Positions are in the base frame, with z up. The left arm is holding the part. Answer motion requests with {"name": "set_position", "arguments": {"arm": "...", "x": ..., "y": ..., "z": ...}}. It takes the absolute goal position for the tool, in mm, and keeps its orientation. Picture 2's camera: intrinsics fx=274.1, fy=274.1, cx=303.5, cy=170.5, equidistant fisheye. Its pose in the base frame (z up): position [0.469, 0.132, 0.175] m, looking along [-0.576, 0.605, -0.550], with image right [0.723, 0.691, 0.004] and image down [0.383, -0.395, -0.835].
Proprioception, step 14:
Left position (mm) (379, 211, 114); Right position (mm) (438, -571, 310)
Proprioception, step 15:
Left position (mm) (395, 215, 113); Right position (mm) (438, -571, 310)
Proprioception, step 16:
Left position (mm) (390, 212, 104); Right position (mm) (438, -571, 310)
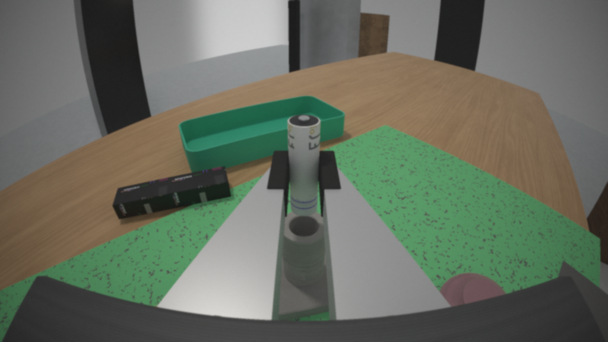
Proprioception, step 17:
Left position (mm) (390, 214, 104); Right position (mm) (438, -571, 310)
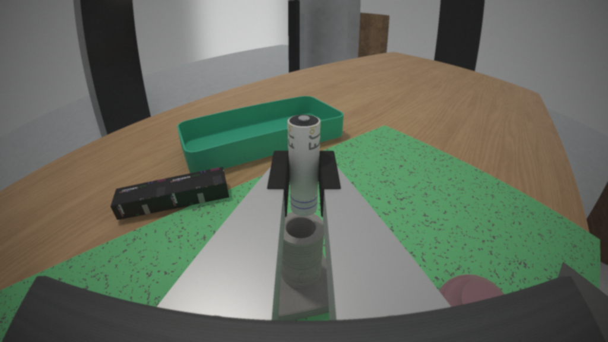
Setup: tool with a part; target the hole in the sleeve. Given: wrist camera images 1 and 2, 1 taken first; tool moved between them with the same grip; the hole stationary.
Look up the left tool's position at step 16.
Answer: (390, 212, 104)
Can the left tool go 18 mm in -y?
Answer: {"name": "set_position", "arguments": {"arm": "left", "x": 390, "y": 196, "z": 104}}
